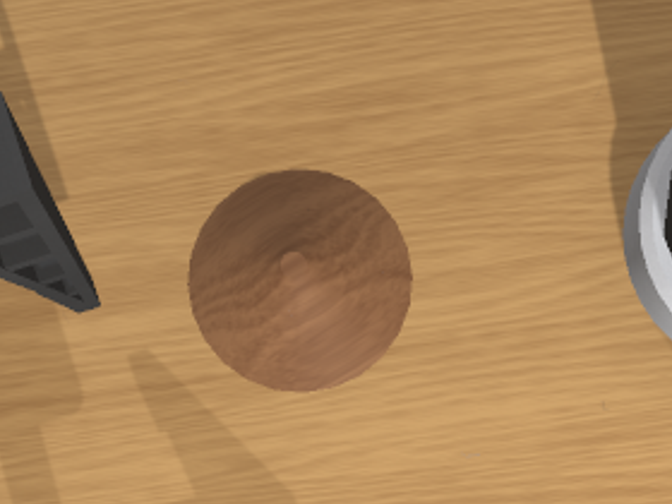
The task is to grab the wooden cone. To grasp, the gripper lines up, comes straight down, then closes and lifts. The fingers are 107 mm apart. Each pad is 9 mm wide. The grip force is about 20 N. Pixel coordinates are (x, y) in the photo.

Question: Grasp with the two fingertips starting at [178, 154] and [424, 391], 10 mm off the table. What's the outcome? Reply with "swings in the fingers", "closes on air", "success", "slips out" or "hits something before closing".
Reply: slips out
